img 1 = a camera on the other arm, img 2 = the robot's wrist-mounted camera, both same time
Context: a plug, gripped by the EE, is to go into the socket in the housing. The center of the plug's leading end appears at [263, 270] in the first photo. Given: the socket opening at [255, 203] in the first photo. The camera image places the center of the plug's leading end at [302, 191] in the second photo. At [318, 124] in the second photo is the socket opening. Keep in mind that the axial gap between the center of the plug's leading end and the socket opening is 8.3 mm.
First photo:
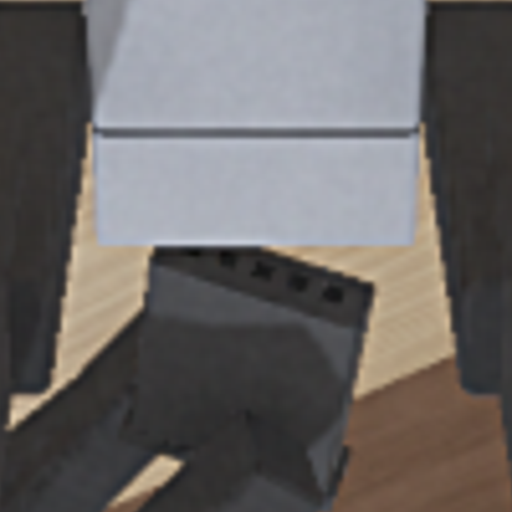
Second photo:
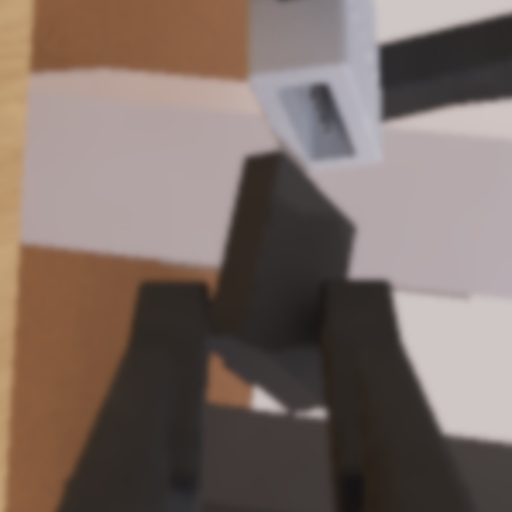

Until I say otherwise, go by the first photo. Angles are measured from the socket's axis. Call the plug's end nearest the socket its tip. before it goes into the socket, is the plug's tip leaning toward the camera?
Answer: yes
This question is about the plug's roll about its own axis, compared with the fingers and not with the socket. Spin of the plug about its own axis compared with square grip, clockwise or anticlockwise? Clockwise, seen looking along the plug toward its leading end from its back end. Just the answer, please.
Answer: anticlockwise
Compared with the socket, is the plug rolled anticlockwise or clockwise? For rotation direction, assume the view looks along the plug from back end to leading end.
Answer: anticlockwise
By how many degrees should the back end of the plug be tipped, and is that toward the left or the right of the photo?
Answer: 6°, toward the right.
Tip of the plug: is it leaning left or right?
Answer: Right.
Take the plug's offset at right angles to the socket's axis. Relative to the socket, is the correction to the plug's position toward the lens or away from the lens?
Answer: Toward the lens
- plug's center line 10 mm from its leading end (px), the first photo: [250, 351]
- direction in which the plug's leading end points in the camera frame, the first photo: [0.11, -0.75, -0.65]
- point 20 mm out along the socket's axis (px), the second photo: [321, 280]
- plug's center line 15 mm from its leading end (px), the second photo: [280, 305]
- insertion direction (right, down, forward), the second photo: [-0.02, -0.91, 0.41]
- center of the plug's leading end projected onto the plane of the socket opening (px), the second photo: [301, 128]
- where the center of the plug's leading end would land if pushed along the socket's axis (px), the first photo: [263, 187]
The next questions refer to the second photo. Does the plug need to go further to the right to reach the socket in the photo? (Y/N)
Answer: Y
